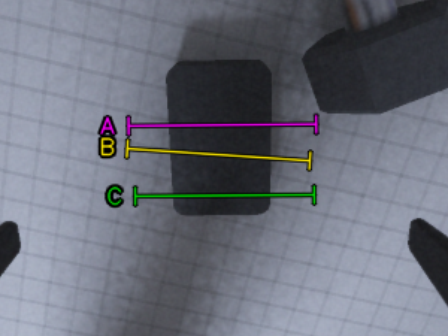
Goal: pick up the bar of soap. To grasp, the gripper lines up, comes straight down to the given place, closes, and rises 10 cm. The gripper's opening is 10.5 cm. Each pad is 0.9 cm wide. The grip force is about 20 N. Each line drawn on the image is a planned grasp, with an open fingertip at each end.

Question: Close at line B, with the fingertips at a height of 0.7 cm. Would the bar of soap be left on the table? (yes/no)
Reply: no
